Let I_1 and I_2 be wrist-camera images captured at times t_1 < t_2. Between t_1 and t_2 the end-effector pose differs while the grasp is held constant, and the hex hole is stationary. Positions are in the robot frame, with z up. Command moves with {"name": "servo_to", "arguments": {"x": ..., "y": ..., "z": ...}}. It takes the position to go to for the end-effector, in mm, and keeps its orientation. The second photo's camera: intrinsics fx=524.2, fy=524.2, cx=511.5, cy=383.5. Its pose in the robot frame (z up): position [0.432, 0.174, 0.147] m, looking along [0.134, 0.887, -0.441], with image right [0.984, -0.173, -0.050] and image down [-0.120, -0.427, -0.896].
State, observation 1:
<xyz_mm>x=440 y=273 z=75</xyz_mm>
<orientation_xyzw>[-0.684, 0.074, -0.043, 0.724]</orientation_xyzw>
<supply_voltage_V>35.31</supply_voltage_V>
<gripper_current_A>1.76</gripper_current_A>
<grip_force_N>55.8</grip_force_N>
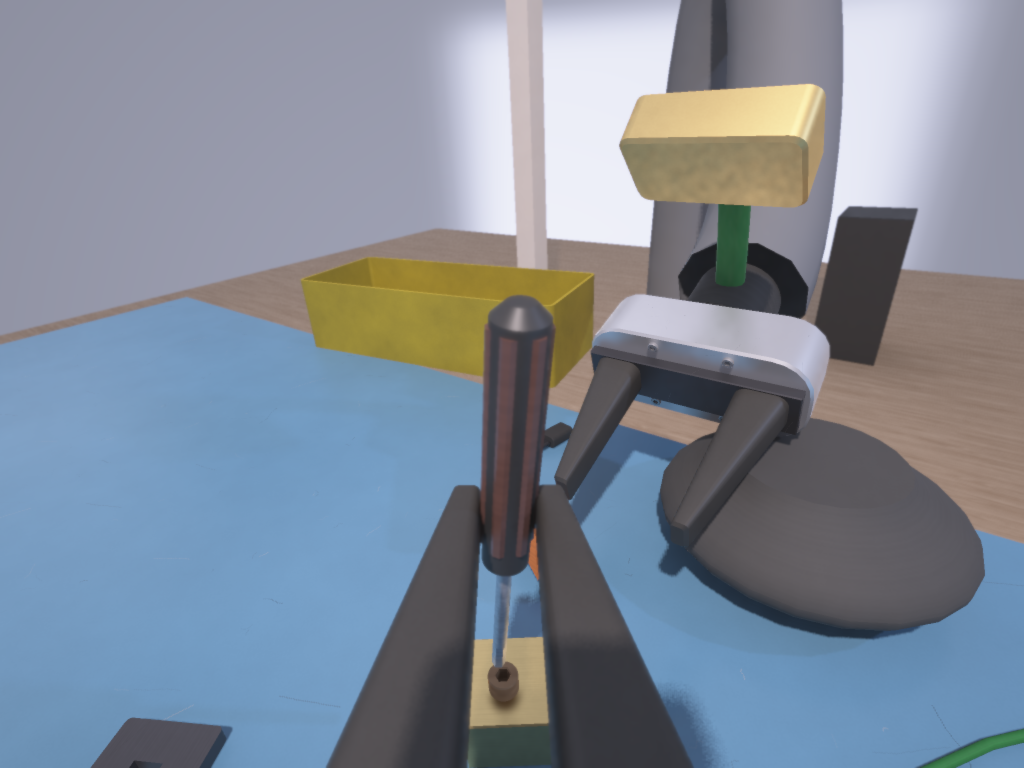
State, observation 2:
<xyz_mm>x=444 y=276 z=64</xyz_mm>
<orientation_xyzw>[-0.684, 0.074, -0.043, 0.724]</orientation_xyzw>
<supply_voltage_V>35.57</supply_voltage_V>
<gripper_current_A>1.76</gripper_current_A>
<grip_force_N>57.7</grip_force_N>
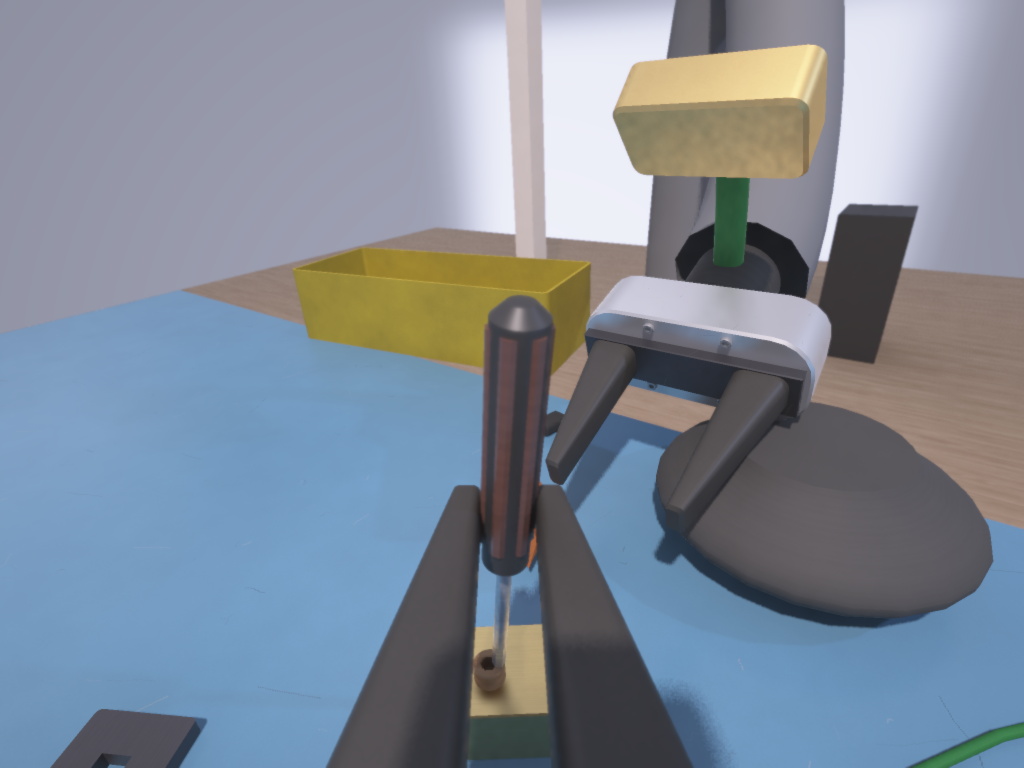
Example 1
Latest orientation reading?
[-0.684, 0.074, -0.043, 0.724]
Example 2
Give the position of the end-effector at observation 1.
x=440 y=273 z=75
